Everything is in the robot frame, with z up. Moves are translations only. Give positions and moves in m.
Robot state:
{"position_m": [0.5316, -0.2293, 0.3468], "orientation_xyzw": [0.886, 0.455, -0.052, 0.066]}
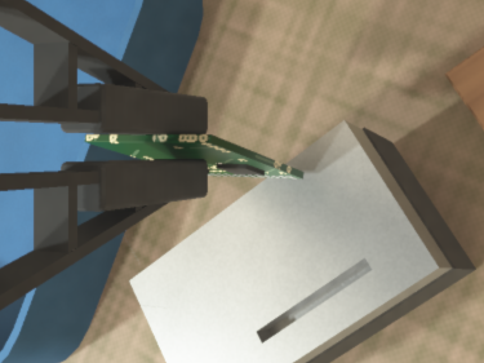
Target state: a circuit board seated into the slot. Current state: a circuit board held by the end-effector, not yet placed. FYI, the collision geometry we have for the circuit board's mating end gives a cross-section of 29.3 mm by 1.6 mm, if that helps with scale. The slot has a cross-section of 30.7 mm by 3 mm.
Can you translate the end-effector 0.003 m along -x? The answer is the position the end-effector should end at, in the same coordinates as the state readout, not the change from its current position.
[0.5286, -0.2293, 0.3468]
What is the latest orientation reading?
[0.886, 0.455, -0.052, 0.066]
